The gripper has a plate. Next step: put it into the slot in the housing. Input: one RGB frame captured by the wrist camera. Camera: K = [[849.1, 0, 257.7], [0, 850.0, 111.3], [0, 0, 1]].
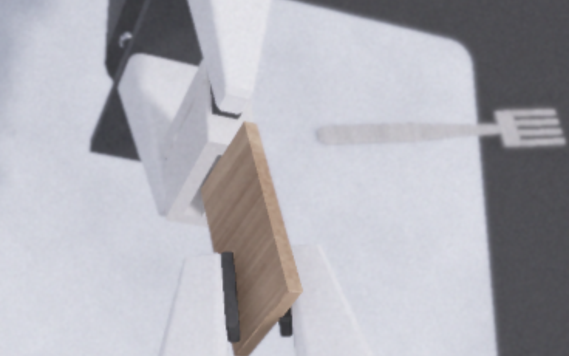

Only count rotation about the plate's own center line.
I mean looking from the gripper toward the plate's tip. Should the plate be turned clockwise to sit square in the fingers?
no
